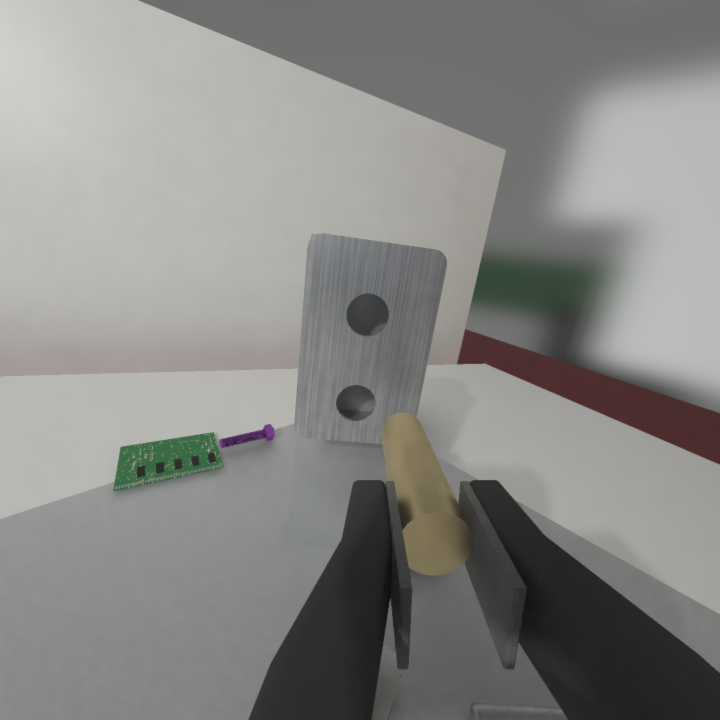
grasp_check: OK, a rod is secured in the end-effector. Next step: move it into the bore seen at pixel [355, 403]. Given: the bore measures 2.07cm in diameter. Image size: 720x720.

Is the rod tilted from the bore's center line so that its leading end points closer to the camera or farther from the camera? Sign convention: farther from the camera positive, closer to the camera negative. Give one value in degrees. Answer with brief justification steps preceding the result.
If it were straight, the rod would be seen about 33° from end-on
It's seen about 27° from end-on
Its back end leans 33 - 27 = 6° closer to the camera, so its leading end points farther from the camera
So: 6
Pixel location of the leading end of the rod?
(401, 432)
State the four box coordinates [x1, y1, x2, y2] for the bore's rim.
[336, 385, 375, 421]
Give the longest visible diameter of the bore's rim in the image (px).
39 px
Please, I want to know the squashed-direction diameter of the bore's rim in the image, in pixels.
36 px
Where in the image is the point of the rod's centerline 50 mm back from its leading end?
(426, 513)
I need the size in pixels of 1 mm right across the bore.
1.9
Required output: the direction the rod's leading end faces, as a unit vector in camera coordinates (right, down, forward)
[0.00, -0.22, 0.98]
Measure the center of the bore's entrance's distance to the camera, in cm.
16.5 cm
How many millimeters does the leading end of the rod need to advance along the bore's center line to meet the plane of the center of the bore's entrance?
32.1 mm
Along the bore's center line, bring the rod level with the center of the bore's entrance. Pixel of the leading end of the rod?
(390, 400)
